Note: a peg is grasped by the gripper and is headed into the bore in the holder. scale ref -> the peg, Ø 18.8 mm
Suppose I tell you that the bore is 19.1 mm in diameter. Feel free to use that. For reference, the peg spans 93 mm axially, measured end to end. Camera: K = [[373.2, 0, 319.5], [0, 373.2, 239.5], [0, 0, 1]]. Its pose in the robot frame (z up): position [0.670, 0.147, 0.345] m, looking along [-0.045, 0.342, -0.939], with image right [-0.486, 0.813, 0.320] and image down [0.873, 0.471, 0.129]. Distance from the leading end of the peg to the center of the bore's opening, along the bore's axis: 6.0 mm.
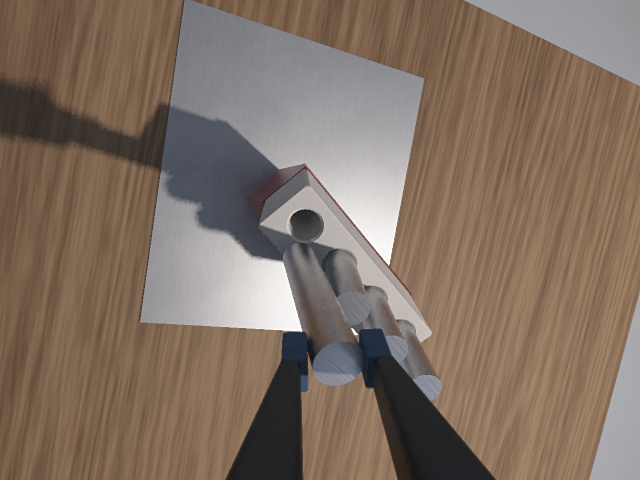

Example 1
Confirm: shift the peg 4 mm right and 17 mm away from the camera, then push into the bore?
No. That move goes the wrong way. Swing the peg's back end 8° left, pivoting on its tip. Move the peg 4 mm right and 17 mm towards the camera. Then push it straight in.
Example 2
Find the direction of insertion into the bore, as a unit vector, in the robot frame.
[-0.32, 0.10, -0.94]
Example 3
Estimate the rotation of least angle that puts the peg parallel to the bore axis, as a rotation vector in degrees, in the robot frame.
[7, 4, -2]
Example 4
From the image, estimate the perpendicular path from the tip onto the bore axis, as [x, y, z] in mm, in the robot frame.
[-15.9, -6.5, 4.7]
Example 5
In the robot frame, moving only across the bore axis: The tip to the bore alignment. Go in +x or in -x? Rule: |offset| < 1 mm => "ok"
-x
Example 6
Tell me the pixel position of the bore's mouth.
[305, 225]
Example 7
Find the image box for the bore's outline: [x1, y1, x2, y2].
[288, 209, 321, 241]
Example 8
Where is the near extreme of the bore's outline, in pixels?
[304, 209]
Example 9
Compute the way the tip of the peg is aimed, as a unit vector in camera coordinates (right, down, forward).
[-0.20, -0.35, 0.91]
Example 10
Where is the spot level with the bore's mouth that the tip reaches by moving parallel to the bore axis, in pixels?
[298, 253]
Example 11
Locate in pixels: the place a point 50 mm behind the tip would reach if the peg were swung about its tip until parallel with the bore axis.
[300, 302]
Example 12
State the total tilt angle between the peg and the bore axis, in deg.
8°
